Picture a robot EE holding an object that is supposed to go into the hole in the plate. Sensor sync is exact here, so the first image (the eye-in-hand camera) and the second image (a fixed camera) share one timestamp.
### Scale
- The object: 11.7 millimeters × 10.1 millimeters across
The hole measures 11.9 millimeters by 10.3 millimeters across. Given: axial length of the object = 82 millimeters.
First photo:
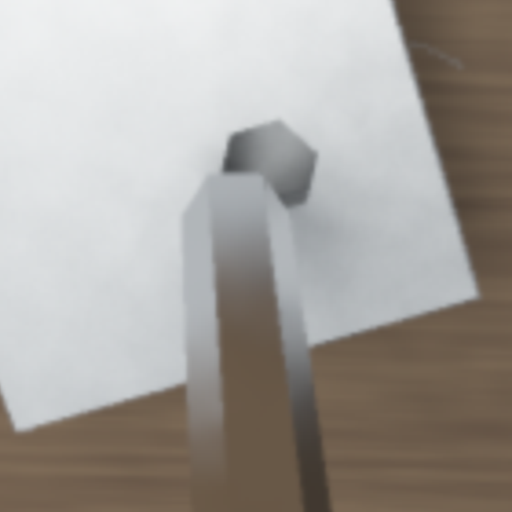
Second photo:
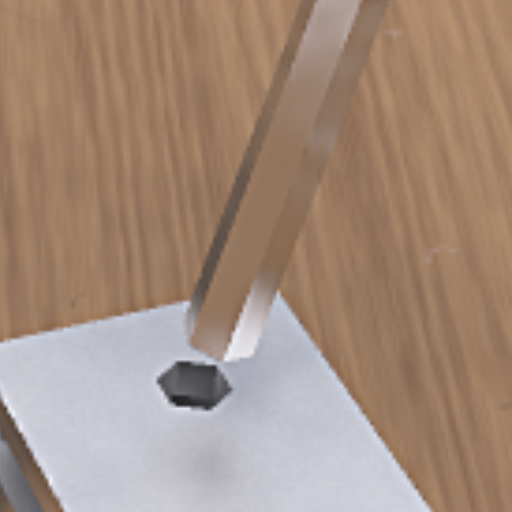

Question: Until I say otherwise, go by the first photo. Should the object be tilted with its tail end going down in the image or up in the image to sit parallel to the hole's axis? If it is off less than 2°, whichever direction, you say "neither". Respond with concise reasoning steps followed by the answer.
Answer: Tip at (234, 213)
50 mm back along its center line: (260, 502)
If it were straight, that would be at (215, 383)
The difference has a component of 125.7 px down in the image
At about 11.24 px/mm, that's 125.7 / 11.24 = 11.2 mm
Its tail end leans asin(11.2 / 50) = 13° that way, so its tip points up in the image
So: Up
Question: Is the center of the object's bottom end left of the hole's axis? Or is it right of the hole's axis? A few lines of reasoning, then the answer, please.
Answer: Tip at (234, 213), hole at (268, 168)
Gap along the axis ≈ 11.9 mm
Pushed straight in, it lands at (238, 184)
Its miss has a component of 30.3 px left
Scale that way ≈ 8.79 px/mm
Offset = 30.3 / 8.79 = 3.4 mm
So: Left
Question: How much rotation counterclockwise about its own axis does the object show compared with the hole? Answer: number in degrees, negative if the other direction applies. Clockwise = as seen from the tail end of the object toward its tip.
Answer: -17
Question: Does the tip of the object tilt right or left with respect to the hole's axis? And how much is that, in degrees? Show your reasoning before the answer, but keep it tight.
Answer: Tip at (234, 213)
50 mm back along its center line: (260, 502)
If it were straight, that would be at (215, 383)
The difference has a component of 44.2 px right
At about 12.12 px/mm, that's 44.2 / 12.12 = 3.6 mm
Its tail end leans asin(3.6 / 50) = 4° that way, so its tip points left
So: Left, 4°
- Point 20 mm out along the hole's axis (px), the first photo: (265, 217)
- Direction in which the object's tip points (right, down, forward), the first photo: [-0.06, -0.48, 0.88]
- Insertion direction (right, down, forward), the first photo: [0.01, -0.27, 0.96]
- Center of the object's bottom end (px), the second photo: (216, 340)
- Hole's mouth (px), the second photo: (194, 385)
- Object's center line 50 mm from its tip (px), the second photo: (323, 59)
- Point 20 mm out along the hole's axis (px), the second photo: (205, 283)
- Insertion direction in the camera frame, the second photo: [-0.05, 0.80, 0.59]
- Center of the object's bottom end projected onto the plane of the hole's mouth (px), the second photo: (209, 400)
